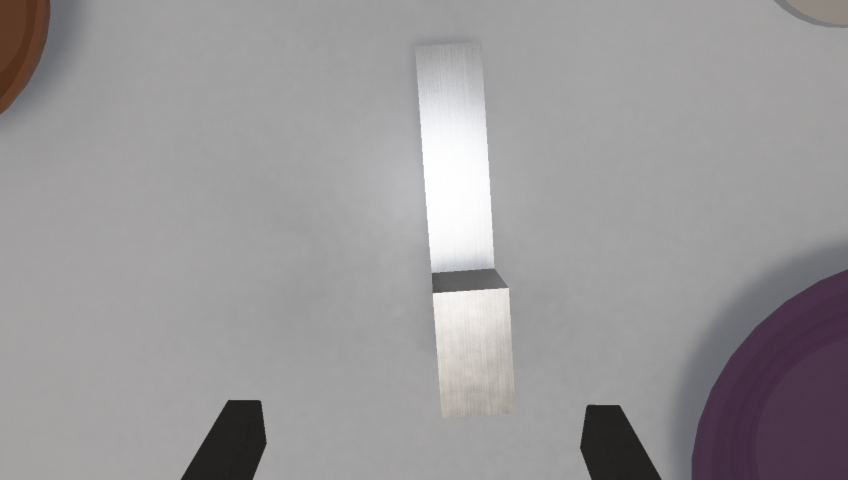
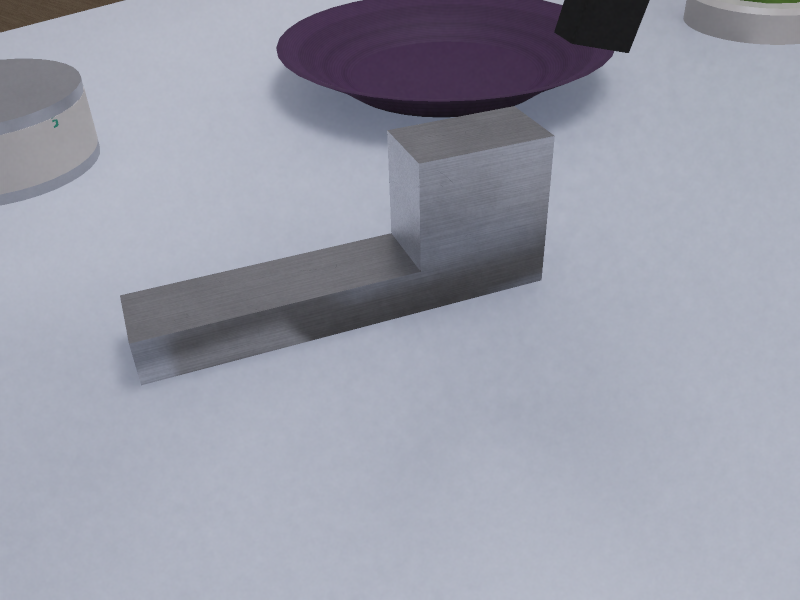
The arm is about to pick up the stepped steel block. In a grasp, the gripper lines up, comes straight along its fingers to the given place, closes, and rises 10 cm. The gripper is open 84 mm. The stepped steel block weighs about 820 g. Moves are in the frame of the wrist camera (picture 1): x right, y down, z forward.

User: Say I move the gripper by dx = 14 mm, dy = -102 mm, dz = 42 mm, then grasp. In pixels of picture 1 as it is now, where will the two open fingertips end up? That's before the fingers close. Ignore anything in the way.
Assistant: (342, 82) and (586, 85)

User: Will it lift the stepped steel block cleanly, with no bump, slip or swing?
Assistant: No
